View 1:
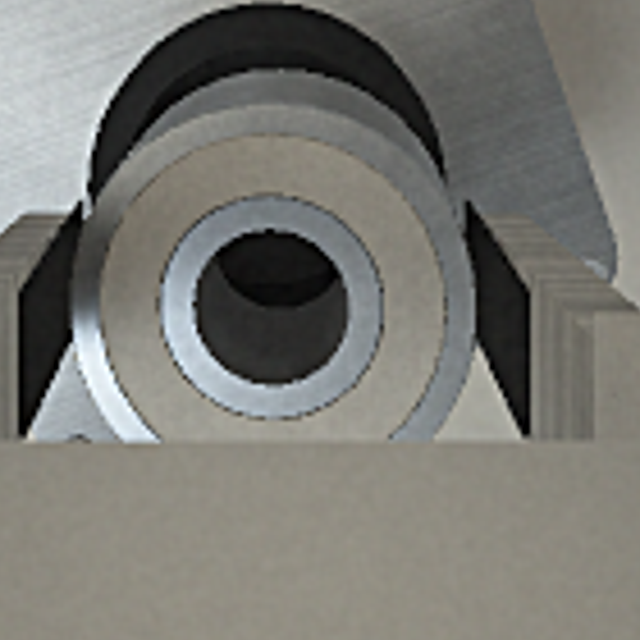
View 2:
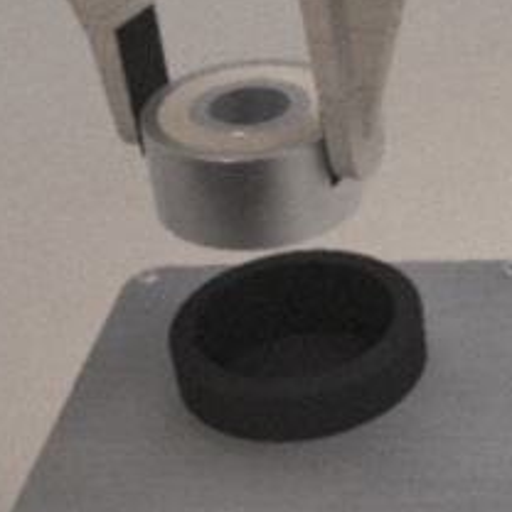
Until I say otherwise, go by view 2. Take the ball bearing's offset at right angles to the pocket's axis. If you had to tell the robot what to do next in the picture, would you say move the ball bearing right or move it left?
I'd say move it right.

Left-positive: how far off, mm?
2.5 mm

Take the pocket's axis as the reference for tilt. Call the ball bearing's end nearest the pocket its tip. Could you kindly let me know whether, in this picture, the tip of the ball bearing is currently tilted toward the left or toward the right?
The tip is tilted toward the left.
